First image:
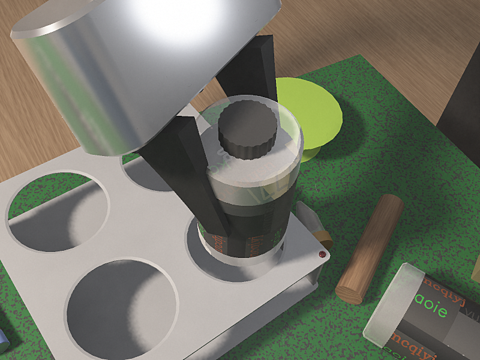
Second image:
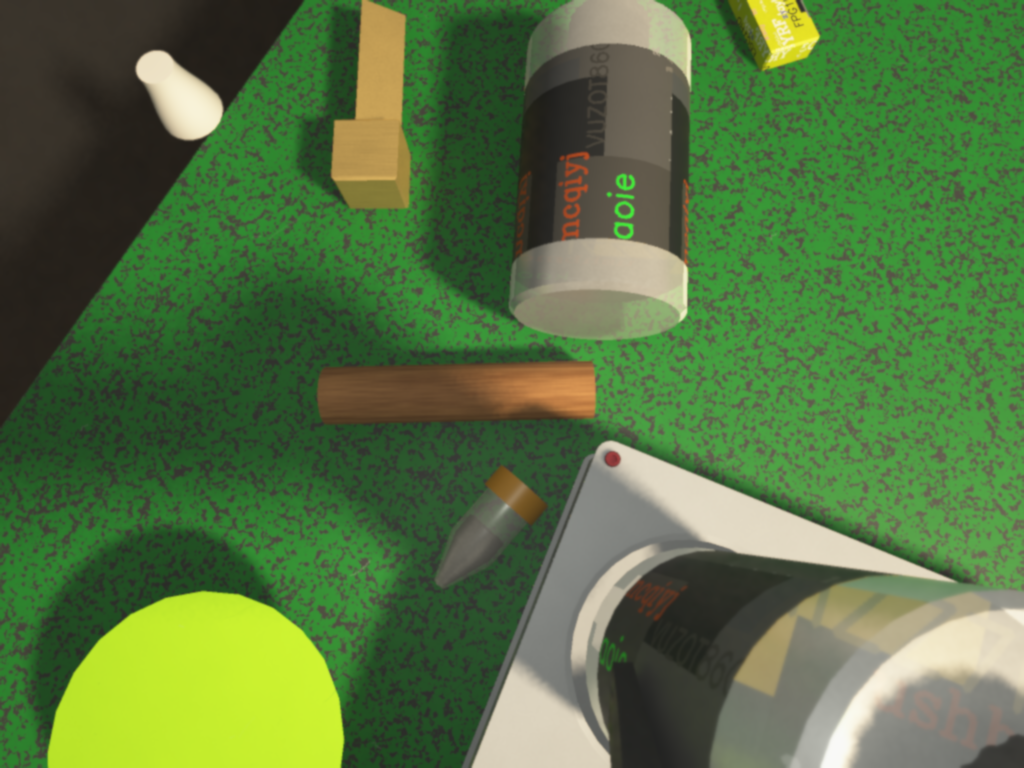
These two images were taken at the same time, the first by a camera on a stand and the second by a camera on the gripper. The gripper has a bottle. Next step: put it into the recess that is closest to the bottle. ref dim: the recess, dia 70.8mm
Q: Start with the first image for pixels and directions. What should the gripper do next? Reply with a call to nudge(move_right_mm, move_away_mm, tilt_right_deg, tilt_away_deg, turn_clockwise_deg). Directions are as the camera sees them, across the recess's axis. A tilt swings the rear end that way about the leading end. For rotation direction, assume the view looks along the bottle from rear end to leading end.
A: nudge(-3.5, -1.0, 2, 6, 0)
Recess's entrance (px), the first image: (235, 237)
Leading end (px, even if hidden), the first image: (242, 226)
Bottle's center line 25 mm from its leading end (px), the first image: (243, 209)
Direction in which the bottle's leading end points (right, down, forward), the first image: [-0.02, 0.53, 0.85]
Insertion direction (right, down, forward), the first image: [-0.07, 0.61, 0.79]
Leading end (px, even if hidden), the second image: (695, 664)
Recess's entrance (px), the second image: (691, 663)
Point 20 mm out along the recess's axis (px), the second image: (711, 680)
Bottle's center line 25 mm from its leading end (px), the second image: (735, 688)
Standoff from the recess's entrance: 14.0 mm
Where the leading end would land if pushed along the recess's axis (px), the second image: (683, 653)
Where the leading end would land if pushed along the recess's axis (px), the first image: (240, 237)
